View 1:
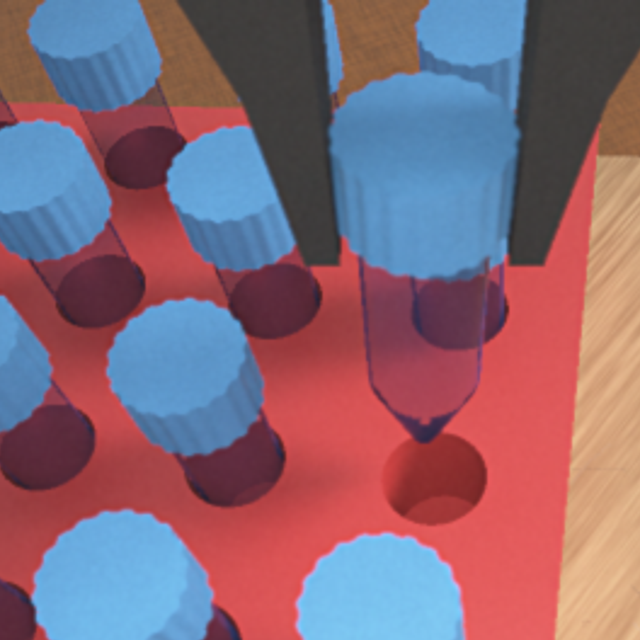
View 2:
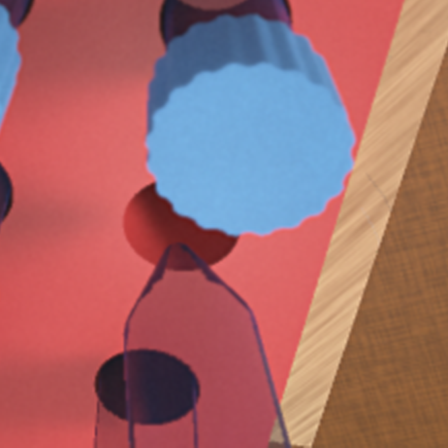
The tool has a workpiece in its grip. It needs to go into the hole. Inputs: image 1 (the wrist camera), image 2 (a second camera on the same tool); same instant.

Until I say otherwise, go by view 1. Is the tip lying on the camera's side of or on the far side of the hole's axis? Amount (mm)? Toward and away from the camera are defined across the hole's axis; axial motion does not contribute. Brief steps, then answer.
View 1: tip at (424, 433), hole at (434, 477)
View 2: tip at (177, 255), hole at (181, 225)
Let g be the gap along the axis, d the offset away from view 1's camera, and s the offset to the right in view 1
s ≈ -0.5 mm
In view 1 it looks 7.3 mm out along the axis: 0.5 g + 0.87 d = 7.3
In view 2 it looks 4.0 mm out along the axis: 0.65 g - 0.76 d - 0.05 s = 4.0
Solving: g = 9.5 mm, d = 2.9 mm
=> far side, 2.9 mm
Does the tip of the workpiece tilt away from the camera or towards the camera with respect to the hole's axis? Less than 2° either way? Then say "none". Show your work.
If it were straight, the workpiece would be seen about 33° from end-on
It's seen about 36° from end-on
Its tail end leans 36 - 33 = 3° away from the camera, so its tip points towards the camera
=> towards
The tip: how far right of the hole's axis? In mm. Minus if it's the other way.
-0.5
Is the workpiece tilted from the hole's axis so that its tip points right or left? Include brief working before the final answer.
Tip at (424, 433)
50 mm back along its center line: (424, 163)
If it were straight, that would be at (385, 188)
The difference has a component of 42.2 px right
At about 9.04 px/mm, that's 42.2 / 9.04 = 4.7 mm
Its tail end leans asin(4.7 / 50) = 5° that way, so its tip points left
=> left
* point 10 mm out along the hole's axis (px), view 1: (429, 446)
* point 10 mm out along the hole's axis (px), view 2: (183, 273)
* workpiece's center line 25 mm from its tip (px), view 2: (202, 407)
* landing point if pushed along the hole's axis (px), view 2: (176, 210)
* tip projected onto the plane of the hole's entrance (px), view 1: (428, 463)
